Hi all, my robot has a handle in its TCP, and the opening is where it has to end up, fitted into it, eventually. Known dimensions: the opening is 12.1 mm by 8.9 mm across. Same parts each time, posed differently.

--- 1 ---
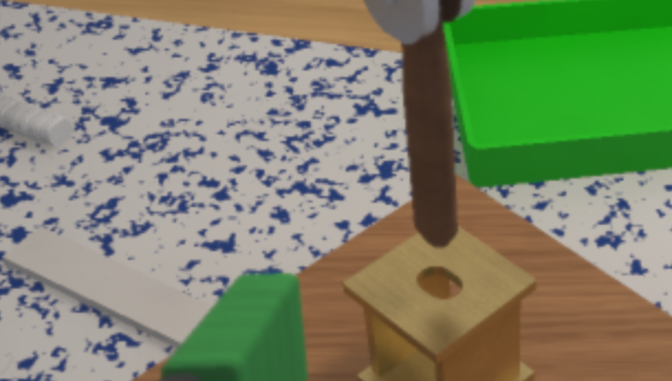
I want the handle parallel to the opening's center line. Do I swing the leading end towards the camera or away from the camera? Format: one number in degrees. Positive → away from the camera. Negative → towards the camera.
0
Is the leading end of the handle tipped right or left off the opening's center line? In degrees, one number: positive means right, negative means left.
0
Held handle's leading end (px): (436, 239)
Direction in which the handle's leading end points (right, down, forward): [-0.02, 0.68, 0.73]

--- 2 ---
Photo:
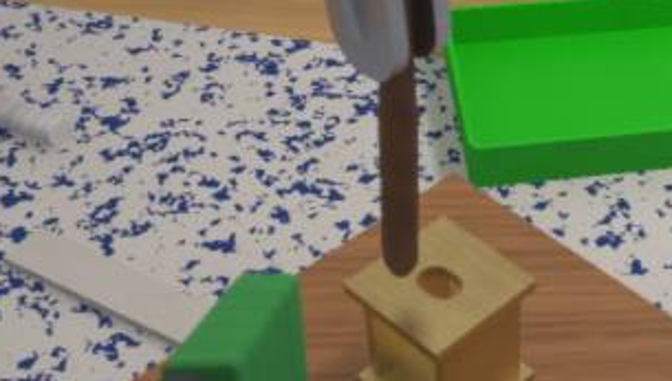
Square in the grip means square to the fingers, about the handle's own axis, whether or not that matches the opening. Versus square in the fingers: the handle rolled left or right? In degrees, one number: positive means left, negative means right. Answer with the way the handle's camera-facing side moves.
32
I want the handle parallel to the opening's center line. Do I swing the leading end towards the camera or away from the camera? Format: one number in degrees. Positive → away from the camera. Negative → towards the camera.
-2
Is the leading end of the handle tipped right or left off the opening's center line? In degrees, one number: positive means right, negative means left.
-3
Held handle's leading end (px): (400, 266)
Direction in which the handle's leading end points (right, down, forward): [-0.09, 0.66, 0.75]

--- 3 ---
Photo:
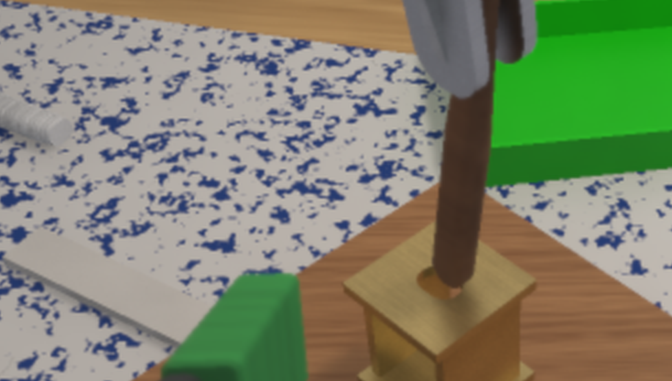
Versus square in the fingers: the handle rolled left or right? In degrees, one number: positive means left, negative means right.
1
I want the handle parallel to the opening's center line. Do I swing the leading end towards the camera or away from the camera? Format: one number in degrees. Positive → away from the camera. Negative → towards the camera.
2
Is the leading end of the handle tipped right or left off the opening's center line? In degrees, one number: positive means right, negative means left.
-7
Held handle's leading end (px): (451, 279)
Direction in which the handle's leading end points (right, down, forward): [-0.14, 0.70, 0.70]

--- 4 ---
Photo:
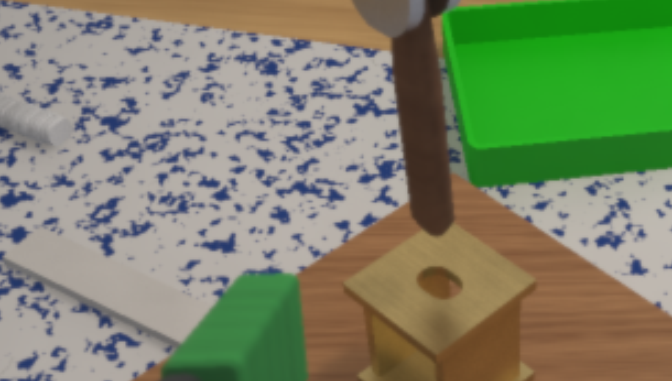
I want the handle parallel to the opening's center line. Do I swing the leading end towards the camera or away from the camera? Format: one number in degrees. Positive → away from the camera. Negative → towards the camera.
-2
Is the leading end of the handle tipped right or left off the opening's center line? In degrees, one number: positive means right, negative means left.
2
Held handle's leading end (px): (434, 227)
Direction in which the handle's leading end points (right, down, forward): [0.01, 0.66, 0.75]

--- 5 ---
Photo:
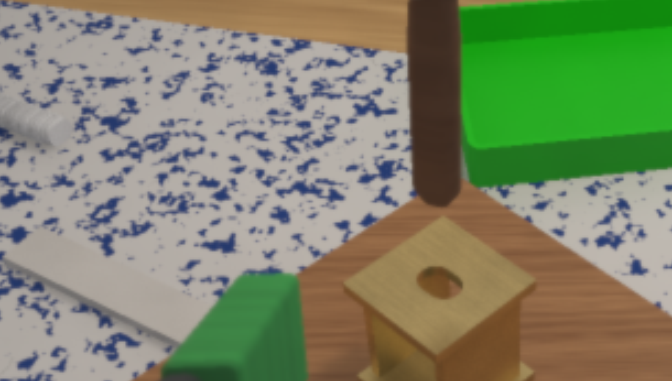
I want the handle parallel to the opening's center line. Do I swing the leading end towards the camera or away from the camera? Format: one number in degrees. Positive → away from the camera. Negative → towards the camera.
-2
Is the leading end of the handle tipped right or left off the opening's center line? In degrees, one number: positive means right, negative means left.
-2
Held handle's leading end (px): (437, 199)
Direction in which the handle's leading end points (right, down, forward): [-0.06, 0.65, 0.76]

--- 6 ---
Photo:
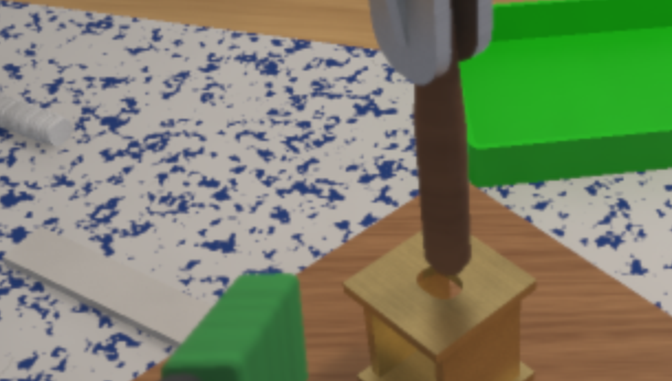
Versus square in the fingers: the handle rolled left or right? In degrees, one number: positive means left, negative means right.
-32
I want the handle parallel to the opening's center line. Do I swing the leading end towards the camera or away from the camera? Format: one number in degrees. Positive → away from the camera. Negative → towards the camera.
0
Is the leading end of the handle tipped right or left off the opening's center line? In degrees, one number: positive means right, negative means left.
0
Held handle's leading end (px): (448, 267)
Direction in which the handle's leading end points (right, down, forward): [-0.02, 0.68, 0.73]

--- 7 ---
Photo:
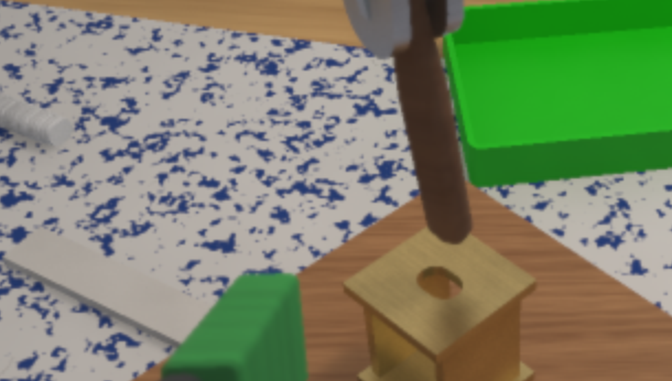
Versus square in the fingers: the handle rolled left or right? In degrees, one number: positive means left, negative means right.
-27
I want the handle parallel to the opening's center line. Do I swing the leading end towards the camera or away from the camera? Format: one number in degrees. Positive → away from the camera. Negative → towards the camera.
-3
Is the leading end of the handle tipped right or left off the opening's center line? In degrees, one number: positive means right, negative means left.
6
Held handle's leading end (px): (452, 236)
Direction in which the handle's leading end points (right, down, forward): [0.07, 0.63, 0.77]
